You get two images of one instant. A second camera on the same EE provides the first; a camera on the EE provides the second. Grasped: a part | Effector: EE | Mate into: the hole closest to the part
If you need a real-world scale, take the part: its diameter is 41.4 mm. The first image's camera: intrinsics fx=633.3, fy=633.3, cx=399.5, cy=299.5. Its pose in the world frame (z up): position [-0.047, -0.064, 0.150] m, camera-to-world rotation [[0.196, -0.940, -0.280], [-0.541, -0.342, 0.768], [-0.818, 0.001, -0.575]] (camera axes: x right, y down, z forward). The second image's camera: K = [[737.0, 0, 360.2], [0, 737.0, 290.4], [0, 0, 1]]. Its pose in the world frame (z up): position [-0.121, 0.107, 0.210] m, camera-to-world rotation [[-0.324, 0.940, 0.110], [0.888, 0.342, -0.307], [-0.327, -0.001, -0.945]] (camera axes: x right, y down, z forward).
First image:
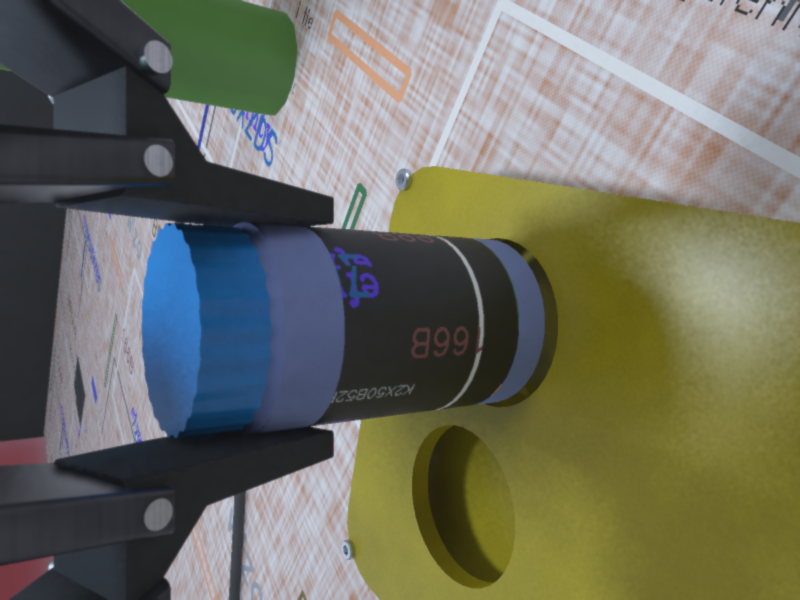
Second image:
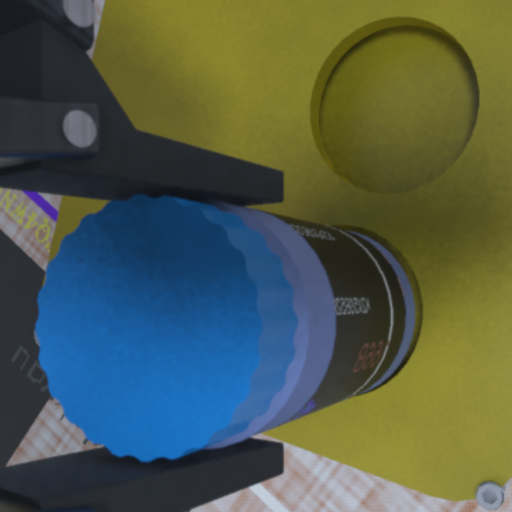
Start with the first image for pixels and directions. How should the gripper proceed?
It's lined up and straight, so push it straight in.

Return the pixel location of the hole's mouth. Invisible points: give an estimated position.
[492, 322]

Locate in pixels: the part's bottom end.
[488, 320]

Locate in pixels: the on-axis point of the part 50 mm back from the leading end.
[314, 325]

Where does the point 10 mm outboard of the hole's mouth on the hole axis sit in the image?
[463, 323]

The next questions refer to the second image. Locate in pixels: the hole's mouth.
[339, 311]

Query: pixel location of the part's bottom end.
[337, 313]

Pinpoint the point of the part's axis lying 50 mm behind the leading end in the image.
[241, 320]

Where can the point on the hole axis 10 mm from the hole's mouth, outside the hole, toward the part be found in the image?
[324, 312]

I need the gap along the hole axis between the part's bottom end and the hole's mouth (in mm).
1.4 mm

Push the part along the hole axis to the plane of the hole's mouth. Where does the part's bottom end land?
[338, 313]

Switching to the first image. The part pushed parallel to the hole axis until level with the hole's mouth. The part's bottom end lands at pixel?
[492, 320]
